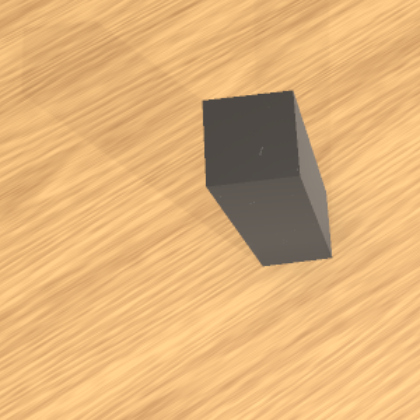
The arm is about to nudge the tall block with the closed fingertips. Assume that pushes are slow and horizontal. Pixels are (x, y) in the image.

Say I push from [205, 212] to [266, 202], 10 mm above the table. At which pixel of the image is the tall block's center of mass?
[276, 189]

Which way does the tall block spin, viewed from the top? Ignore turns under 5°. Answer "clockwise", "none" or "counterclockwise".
clockwise
